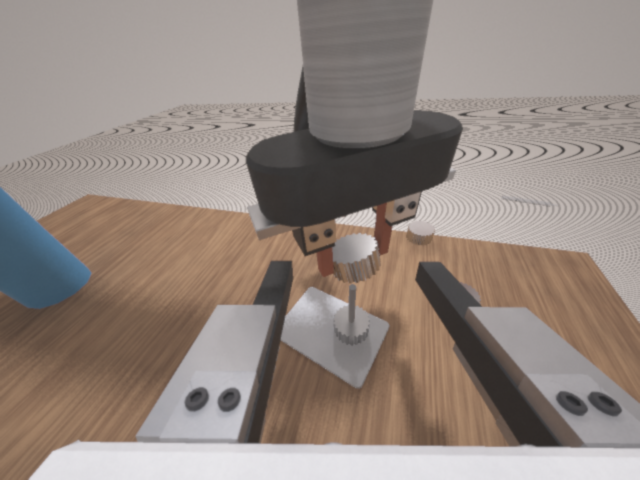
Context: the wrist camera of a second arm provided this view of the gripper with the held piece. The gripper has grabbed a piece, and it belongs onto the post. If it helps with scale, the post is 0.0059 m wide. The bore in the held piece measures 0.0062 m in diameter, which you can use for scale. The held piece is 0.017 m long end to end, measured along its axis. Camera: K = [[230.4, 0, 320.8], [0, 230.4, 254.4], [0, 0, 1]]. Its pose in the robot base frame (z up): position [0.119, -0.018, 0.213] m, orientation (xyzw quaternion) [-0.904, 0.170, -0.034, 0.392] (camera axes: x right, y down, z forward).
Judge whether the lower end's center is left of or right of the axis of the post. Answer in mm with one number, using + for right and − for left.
2.0
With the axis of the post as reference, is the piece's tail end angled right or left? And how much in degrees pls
Left, 14°
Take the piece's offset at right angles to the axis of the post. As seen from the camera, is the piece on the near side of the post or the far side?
near
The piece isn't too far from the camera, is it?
No, it isn't.
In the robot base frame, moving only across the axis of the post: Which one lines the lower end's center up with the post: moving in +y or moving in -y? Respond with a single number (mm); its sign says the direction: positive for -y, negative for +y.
-2.9
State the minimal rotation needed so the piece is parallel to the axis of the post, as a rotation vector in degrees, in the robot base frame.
[13, 9, 0]
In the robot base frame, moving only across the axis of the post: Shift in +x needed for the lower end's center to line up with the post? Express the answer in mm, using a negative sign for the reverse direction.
-0.8
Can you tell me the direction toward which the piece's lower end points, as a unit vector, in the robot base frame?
[0.16, -0.22, -0.96]
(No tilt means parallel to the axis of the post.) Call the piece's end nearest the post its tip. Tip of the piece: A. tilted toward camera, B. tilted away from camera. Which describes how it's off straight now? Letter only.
A
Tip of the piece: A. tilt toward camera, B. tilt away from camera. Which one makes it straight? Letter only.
B
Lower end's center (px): [356, 266]
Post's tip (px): [352, 287]
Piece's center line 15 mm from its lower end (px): [351, 249]
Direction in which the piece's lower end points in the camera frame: [0.29, 0.79, 0.54]
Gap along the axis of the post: 26.0 mm
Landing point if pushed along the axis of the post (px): [355, 289]
